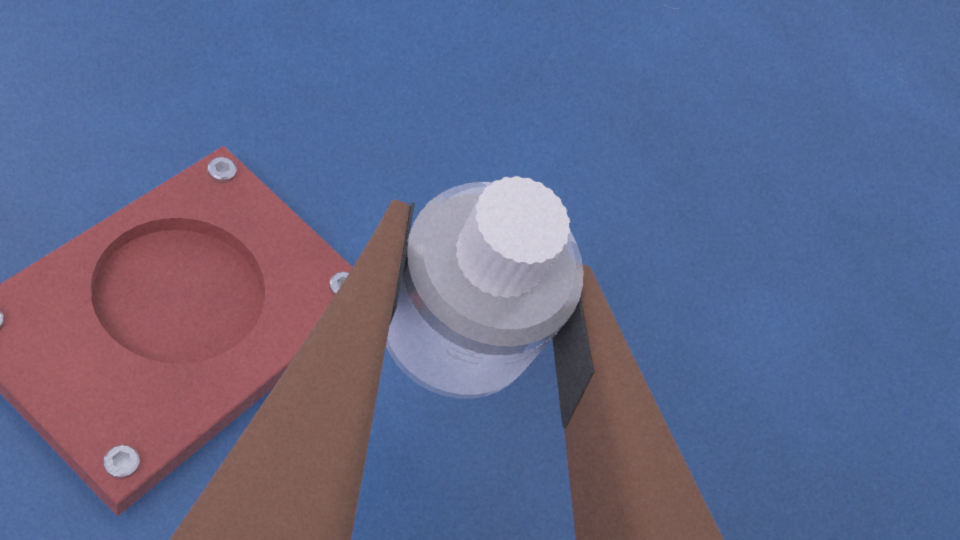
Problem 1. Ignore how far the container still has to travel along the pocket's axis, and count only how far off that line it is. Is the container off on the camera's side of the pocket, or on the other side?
the camera's side
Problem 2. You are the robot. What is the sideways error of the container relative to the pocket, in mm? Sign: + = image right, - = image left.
+52.8 mm
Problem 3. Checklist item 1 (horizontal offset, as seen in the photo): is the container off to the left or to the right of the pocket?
Right
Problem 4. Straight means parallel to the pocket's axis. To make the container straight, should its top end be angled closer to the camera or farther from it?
It should be angled farther from the camera.
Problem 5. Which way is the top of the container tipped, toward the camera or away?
toward
